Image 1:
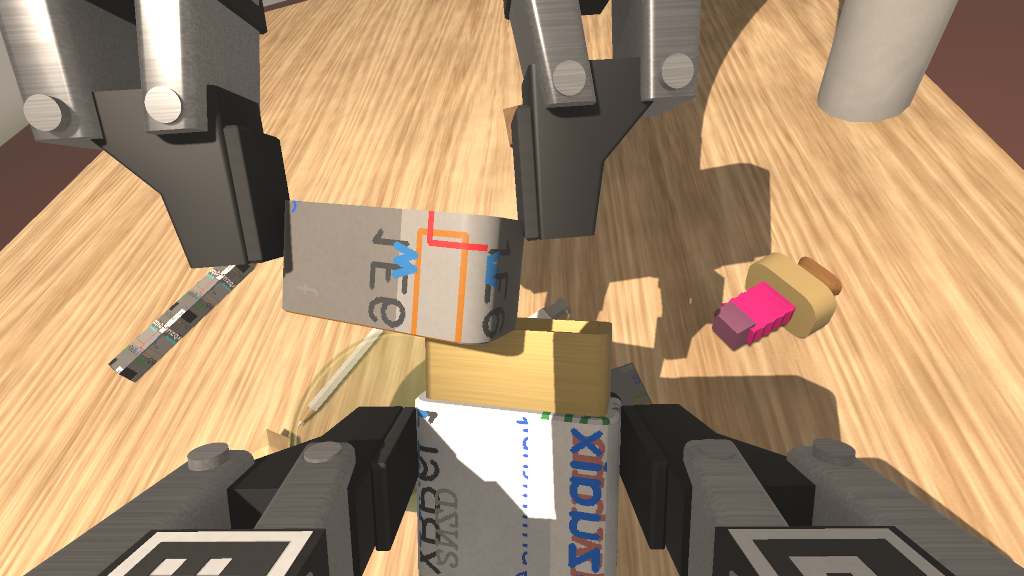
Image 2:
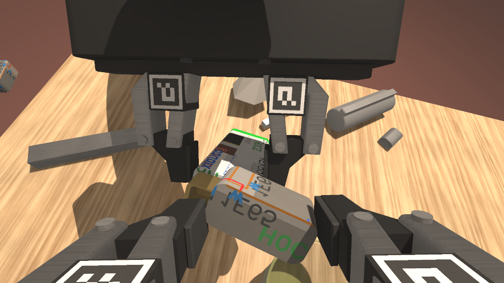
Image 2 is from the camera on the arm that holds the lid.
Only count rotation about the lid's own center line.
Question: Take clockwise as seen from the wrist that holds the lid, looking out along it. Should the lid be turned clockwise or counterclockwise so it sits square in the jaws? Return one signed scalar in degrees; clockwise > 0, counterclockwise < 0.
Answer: -24
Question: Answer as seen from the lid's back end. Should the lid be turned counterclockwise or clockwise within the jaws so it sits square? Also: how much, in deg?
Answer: 24° counterclockwise
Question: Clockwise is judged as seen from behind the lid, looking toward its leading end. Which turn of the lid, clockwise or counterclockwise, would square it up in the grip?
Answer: Counterclockwise
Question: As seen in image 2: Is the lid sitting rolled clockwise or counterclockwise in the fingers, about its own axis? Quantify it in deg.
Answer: 24° clockwise
